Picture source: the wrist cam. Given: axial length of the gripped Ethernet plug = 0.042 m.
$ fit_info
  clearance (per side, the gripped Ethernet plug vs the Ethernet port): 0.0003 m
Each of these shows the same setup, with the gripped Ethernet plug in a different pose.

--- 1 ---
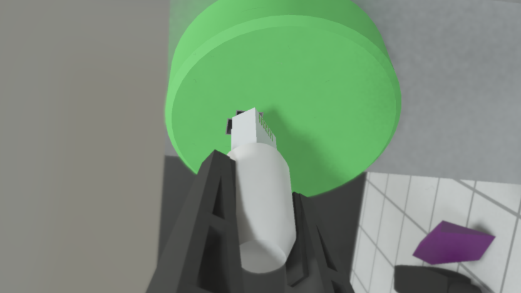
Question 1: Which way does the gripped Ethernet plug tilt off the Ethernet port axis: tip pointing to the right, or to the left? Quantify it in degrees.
0°
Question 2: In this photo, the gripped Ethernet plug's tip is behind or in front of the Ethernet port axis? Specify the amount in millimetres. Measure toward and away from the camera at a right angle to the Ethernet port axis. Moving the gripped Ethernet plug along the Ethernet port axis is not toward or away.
12.0 mm in front
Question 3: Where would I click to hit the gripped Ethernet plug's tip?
[254, 127]

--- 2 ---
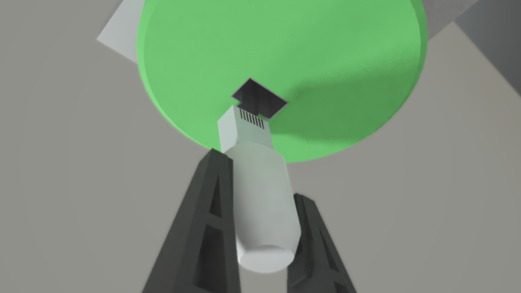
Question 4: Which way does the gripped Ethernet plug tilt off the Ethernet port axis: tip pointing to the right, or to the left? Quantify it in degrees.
8° left
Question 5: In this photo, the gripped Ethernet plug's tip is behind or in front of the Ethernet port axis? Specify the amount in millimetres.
5.8 mm behind
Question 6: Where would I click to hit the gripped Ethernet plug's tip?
[242, 121]

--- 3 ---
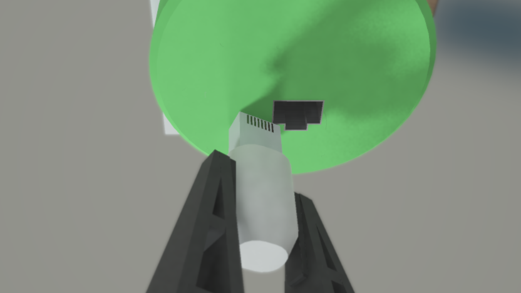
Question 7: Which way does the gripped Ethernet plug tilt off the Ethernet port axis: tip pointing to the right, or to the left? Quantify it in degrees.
0°
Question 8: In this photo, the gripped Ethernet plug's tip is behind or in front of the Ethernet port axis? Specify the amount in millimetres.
3.4 mm behind
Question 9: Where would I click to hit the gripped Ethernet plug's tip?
[254, 127]
